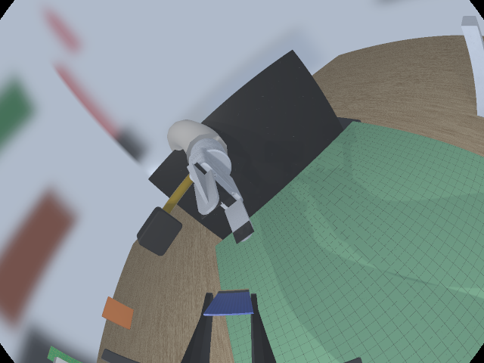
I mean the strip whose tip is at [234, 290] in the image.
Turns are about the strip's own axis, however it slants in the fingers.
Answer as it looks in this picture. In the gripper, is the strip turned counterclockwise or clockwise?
counterclockwise
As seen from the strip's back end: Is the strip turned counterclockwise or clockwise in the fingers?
counterclockwise
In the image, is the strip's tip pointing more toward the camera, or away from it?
away
